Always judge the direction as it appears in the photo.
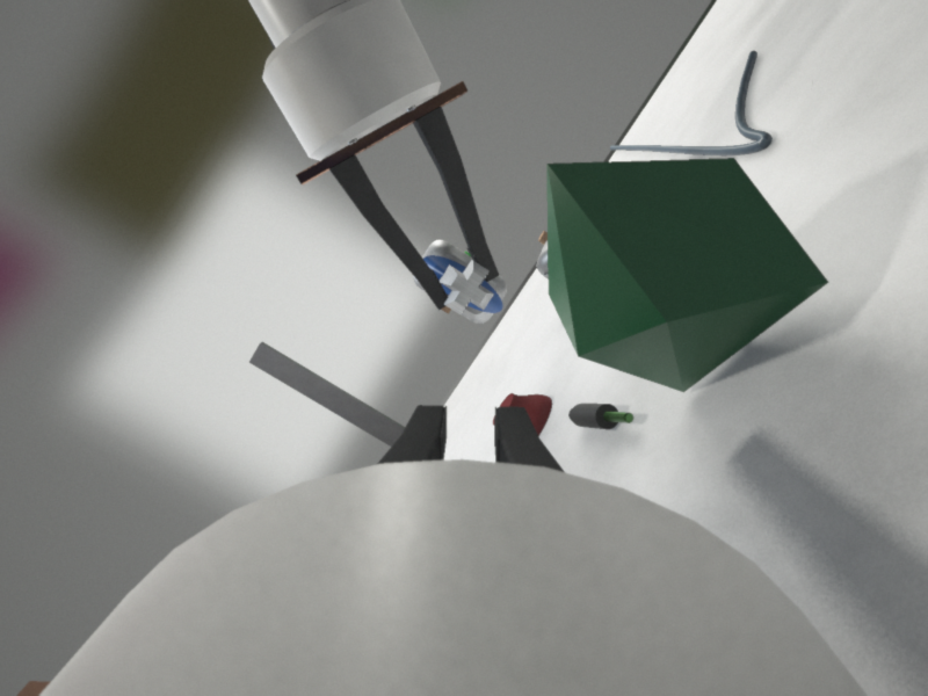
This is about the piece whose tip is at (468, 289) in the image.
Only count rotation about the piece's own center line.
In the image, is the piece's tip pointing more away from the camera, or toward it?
Toward
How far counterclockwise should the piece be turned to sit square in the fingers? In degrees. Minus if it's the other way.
-28
